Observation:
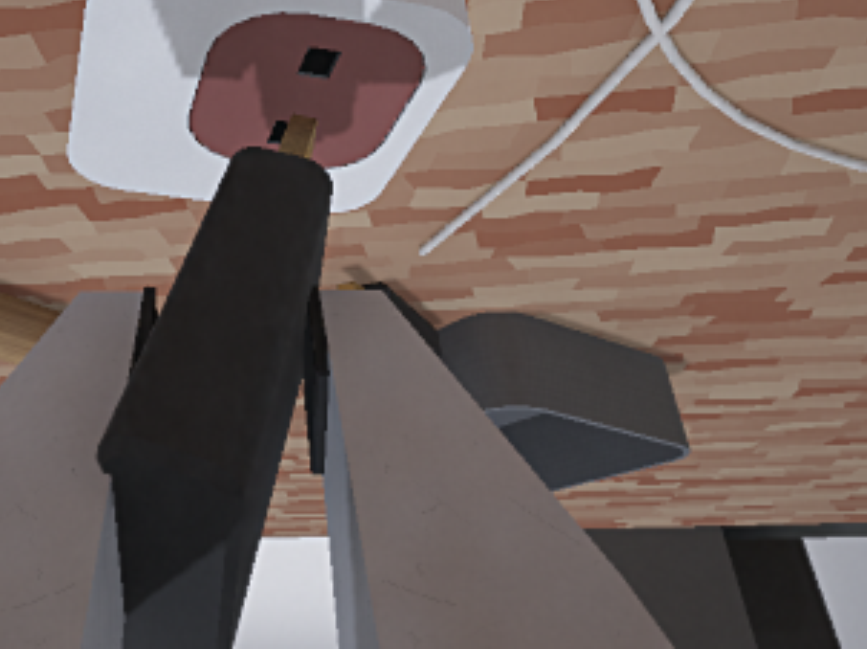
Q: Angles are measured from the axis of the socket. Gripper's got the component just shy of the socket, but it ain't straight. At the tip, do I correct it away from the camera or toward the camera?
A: Toward
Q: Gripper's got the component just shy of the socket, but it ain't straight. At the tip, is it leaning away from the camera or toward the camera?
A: Away
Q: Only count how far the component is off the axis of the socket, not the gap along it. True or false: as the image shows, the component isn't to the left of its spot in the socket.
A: False
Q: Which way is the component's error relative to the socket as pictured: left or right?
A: Left
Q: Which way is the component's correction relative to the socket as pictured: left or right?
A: Right
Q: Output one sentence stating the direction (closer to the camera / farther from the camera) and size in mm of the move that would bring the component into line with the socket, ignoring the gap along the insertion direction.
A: Move it 3 mm closer to the camera.
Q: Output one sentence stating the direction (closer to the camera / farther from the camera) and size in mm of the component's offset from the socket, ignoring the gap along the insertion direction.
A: The component is 3 mm farther from the camera.
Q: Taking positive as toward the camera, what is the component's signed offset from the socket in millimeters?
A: -3 mm
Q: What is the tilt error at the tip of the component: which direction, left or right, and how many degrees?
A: Right, 13°
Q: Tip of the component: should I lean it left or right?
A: Left.
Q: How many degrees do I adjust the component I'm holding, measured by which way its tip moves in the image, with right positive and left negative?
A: -13°
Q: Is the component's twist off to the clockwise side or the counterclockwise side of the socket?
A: counterclockwise
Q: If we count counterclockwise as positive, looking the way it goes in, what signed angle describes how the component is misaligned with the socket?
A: 12°
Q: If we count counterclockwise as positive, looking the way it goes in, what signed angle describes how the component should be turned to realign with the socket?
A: -12°
